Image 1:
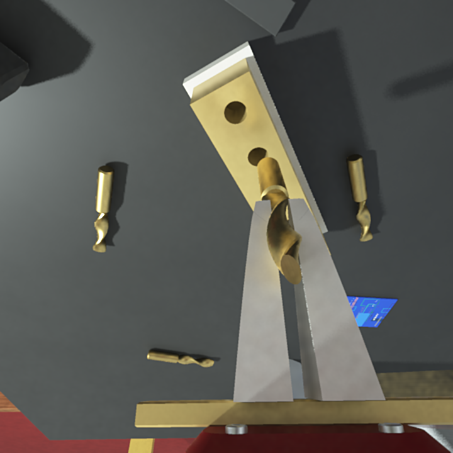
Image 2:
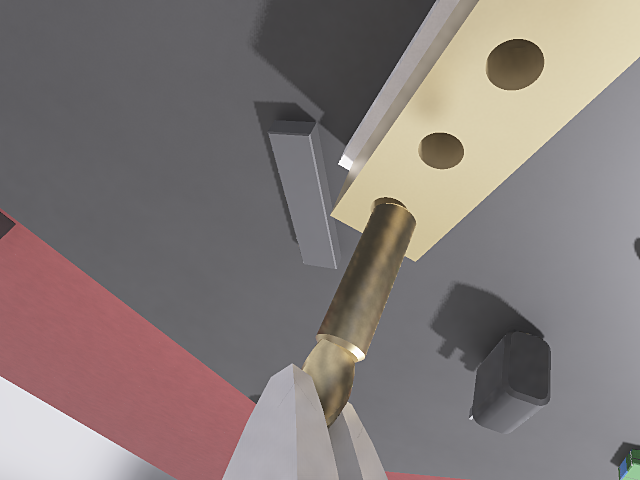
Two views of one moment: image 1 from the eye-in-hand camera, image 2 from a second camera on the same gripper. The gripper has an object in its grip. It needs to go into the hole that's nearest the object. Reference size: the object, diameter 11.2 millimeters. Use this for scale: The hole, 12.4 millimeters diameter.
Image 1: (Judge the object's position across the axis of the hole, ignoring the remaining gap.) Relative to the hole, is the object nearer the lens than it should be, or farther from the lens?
Nearer
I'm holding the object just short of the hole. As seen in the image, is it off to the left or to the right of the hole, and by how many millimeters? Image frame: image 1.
To the right, 4.0 mm
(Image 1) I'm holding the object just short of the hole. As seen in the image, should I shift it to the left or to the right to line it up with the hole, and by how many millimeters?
To the left, 4.0 mm
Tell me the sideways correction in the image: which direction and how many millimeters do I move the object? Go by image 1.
Left, 4.0 mm
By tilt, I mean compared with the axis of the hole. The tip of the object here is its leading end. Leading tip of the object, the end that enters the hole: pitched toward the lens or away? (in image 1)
Away
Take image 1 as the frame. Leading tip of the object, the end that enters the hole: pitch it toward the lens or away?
Toward the lens
